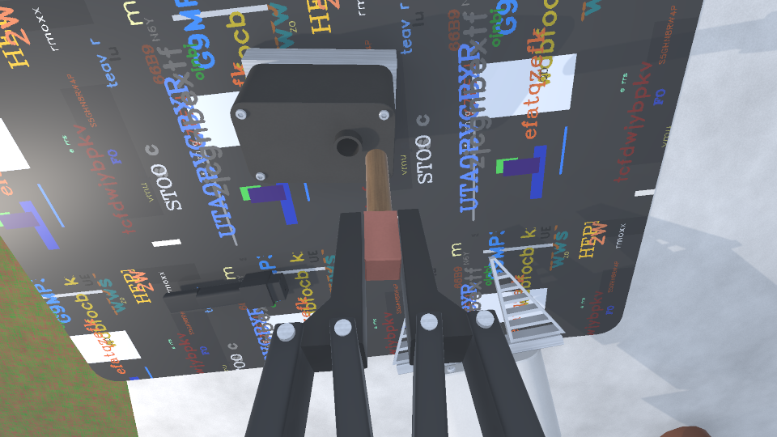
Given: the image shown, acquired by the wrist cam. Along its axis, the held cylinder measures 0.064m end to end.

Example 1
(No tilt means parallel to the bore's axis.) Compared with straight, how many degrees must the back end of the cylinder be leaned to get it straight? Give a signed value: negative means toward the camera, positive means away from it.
+2°
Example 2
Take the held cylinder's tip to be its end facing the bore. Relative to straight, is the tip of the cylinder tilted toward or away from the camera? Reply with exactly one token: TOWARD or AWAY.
AWAY
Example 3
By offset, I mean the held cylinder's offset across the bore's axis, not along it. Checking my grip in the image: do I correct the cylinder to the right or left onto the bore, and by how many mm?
Left, 13.5 mm
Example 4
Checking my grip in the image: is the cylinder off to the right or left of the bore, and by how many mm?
Right, 13.5 mm
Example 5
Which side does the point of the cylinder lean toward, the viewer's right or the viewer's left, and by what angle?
The viewer's left, 2°
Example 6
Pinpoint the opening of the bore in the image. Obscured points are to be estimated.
(347, 147)
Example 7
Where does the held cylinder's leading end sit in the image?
(376, 158)
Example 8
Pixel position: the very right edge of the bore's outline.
(359, 148)
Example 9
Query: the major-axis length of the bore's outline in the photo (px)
22
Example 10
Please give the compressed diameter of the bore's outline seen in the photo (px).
18
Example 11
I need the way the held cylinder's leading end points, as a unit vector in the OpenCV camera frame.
[-0.06, -0.71, 0.70]
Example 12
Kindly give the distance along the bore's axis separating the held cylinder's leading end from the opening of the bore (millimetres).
7.7
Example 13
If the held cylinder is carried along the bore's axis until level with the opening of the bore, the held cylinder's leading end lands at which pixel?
(376, 147)
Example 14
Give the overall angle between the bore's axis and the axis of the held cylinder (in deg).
3
